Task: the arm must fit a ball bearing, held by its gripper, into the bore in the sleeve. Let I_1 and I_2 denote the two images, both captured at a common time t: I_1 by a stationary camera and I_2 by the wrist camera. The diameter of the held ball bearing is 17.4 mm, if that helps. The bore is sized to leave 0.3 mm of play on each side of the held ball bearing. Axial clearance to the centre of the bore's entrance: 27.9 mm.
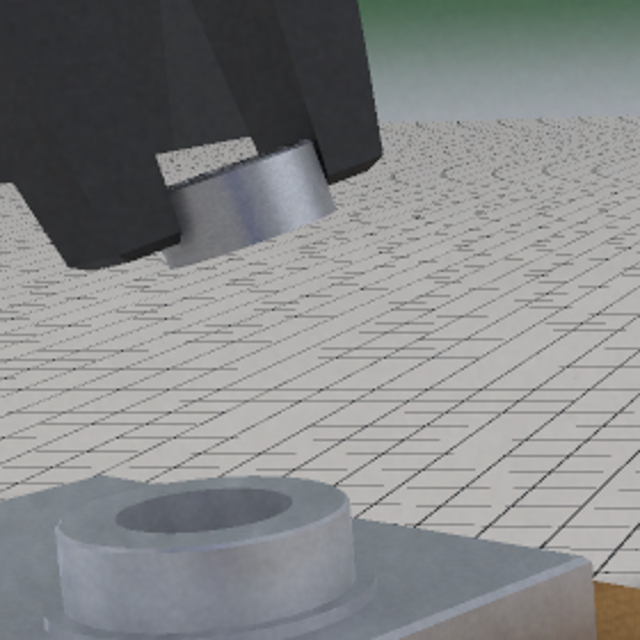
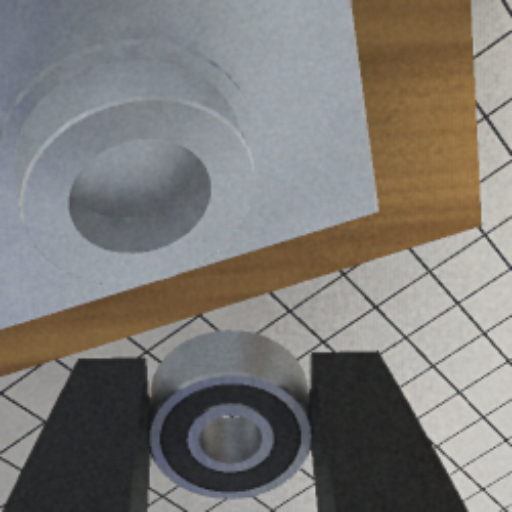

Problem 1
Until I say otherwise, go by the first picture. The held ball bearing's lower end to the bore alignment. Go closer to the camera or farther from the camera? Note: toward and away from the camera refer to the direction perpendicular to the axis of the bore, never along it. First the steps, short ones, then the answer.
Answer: The first picture: leading end at (253, 238), bore at (204, 509)
The second picture: leading end at (229, 394), bore at (140, 198)
Let g be the gap along the axis, d the offset away from the first picture's camera, and s the offset to the right in the first picture
s ≈ 7.2 mm
In the first picture it looks 26.3 mm out along the axis: 0.97 g + 0.24 d = 26.3
In the second picture it looks 23.4 mm out along the axis: 0.64 g - 0.6 d + 0.48 s = 23.4
Solving: g = 28.0 mm, d = -3.4 mm
Answer: farther

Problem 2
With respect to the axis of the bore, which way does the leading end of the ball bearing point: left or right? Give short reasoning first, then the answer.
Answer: Leading end at (253, 238)
10 mm back along its center line: (216, 142)
If it were straight, that would be at (244, 137)
The difference has a component of 28.6 px left
At about 10.44 px/mm, that's 28.6 / 10.44 = 2.7 mm
Its back end leans asin(2.7 / 10) = 16° that way, so its leading end points right
Answer: right
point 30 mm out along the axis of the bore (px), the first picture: (177, 219)
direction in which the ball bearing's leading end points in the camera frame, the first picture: [0.32, 0.93, 0.21]
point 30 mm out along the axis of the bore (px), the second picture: (191, 374)
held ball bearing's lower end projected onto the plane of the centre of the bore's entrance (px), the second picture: (178, 233)
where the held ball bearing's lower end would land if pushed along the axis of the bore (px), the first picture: (277, 511)
